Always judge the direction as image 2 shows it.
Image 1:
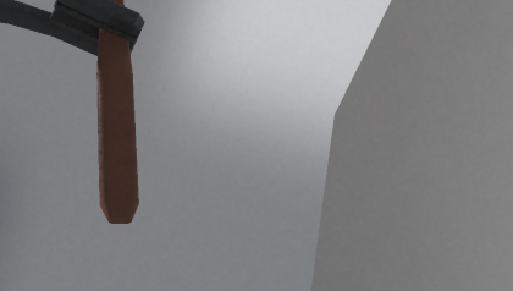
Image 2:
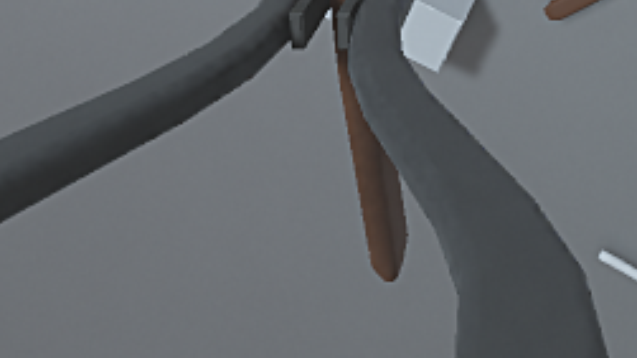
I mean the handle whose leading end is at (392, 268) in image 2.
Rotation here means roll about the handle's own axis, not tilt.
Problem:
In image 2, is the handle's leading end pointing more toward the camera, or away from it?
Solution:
away
